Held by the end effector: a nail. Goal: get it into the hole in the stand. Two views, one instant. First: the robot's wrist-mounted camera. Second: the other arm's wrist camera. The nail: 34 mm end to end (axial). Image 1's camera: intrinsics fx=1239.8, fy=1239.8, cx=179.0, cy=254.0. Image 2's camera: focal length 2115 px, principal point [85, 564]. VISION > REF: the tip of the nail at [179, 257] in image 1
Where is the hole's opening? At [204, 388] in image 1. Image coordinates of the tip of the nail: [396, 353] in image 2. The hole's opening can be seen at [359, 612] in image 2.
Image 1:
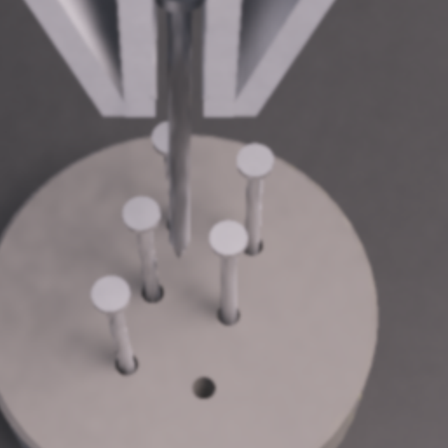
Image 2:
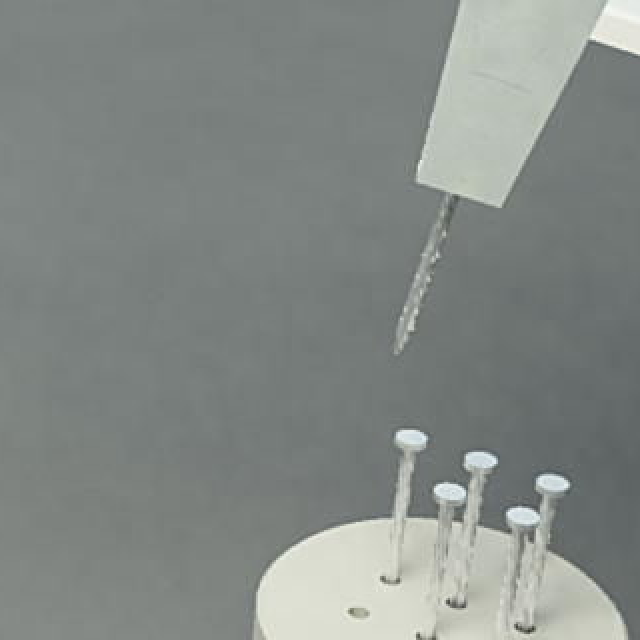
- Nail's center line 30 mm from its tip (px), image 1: [179, 26]
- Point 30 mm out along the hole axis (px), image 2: [386, 419]
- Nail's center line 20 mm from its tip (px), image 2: [445, 215]
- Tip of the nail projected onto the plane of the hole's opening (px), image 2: [360, 606]
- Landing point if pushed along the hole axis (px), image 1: [191, 387]
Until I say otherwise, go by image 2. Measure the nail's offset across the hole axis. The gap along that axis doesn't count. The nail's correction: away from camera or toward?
Toward the camera.
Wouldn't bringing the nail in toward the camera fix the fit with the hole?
Yes
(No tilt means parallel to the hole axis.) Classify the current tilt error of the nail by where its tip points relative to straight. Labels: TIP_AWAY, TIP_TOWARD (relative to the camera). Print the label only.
TIP_AWAY
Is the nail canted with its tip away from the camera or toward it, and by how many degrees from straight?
Tip away from the camera, 3°
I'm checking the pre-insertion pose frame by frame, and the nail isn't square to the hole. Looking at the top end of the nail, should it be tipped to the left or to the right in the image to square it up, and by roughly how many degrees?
To the left, about 10°
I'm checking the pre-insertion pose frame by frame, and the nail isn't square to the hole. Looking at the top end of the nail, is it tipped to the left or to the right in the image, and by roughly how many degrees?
To the right, about 10°
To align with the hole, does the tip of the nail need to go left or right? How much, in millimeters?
Left, 0.1 mm
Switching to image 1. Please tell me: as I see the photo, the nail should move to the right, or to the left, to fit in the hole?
To the right
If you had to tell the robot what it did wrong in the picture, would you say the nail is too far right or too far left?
I'd say it's too far left.
